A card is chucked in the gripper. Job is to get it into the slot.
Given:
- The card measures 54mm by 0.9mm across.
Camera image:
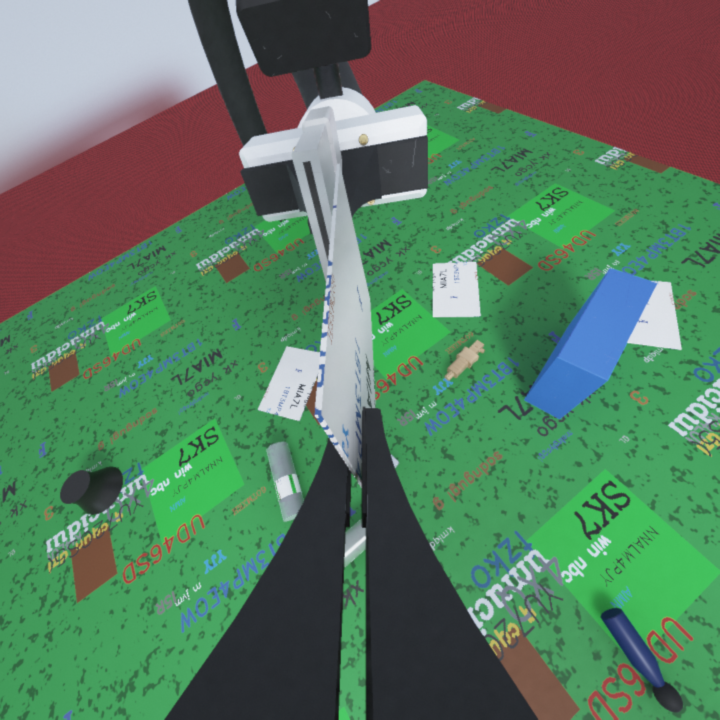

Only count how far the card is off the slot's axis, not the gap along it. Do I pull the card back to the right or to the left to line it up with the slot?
left
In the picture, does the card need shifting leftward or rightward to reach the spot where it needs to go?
It needs shifting leftward.
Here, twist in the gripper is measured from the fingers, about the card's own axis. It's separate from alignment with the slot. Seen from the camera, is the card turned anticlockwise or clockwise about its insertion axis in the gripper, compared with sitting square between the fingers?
Anticlockwise
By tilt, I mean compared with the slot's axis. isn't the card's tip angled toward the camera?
yes
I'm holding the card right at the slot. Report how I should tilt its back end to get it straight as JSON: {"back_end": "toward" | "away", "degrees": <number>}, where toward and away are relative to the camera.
{"back_end": "toward", "degrees": 3.4}
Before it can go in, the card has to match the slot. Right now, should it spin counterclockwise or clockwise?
clockwise
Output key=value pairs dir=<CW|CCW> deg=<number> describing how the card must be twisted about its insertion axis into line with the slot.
dir=CW deg=2.5
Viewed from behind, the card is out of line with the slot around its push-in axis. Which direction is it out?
Counterclockwise
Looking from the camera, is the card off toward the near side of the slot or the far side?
Near side
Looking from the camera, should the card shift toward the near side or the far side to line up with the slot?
Far side
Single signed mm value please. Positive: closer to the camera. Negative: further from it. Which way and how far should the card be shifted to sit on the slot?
-3.3
